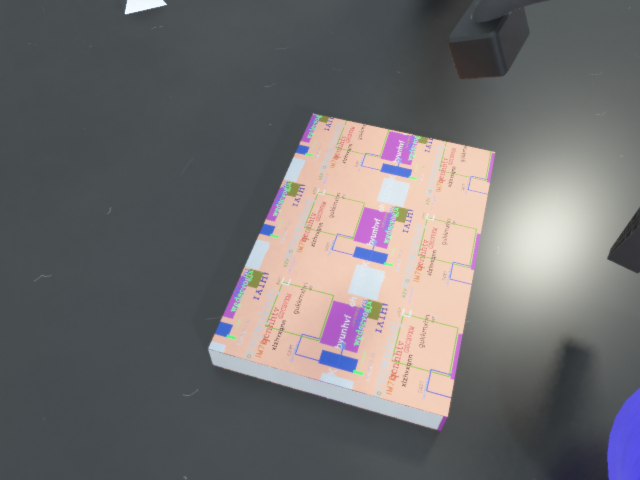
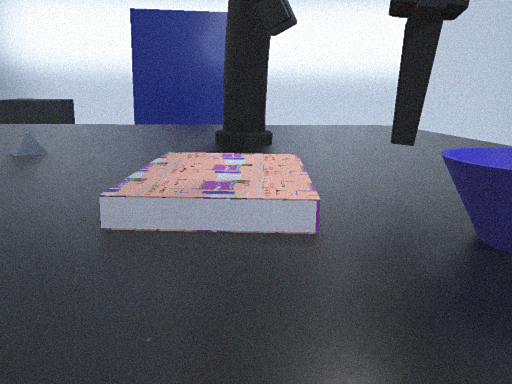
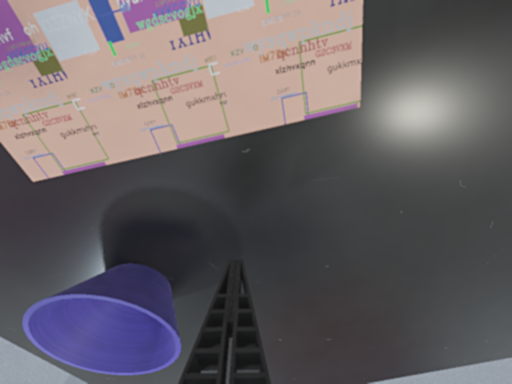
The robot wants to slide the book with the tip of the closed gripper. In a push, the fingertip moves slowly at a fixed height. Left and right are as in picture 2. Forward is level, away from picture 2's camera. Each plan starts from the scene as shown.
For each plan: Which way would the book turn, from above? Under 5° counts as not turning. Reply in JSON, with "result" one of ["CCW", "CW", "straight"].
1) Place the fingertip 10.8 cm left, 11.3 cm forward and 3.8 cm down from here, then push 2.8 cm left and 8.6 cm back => {"result": "straight"}
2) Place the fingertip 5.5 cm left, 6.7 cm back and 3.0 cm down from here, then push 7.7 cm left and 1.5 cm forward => {"result": "CW"}
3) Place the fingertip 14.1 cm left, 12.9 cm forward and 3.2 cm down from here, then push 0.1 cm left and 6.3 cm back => {"result": "straight"}
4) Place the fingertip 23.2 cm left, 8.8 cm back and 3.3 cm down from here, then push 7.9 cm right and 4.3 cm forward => {"result": "CCW"}
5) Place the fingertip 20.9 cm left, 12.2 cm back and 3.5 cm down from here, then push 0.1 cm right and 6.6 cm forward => {"result": "CW"}
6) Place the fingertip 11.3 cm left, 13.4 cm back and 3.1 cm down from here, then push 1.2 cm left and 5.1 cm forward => {"result": "straight"}
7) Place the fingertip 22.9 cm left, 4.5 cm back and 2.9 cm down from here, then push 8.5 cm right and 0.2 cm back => {"result": "CCW"}
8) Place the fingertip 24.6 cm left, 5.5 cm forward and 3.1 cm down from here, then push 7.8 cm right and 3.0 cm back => {"result": "CW"}
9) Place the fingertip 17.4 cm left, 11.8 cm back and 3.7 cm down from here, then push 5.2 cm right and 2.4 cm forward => {"result": "CCW"}
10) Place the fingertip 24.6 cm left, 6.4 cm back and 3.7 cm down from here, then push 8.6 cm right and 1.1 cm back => {"result": "CCW"}
